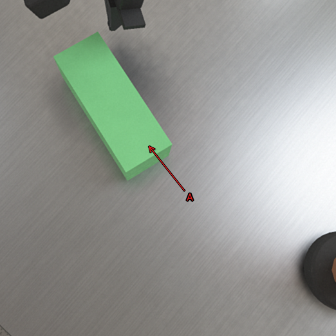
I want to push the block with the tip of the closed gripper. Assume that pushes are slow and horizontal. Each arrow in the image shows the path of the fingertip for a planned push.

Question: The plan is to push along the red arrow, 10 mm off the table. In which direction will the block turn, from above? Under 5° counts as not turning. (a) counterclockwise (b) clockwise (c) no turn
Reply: c
